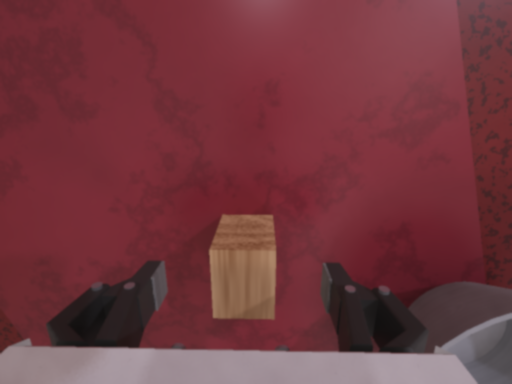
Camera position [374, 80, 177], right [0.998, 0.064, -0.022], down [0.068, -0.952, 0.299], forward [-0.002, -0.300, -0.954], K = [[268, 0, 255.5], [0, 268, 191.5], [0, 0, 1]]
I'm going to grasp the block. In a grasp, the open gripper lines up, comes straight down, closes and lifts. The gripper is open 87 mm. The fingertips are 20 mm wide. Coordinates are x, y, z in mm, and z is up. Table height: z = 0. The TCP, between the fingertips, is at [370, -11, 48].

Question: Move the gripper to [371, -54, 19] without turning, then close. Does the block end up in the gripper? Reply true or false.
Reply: false

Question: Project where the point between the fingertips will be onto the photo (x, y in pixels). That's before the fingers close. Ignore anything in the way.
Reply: [244, 304]

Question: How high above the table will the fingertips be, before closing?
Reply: 19 mm

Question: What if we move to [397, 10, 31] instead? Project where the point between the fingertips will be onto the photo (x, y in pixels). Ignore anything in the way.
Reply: [292, 232]
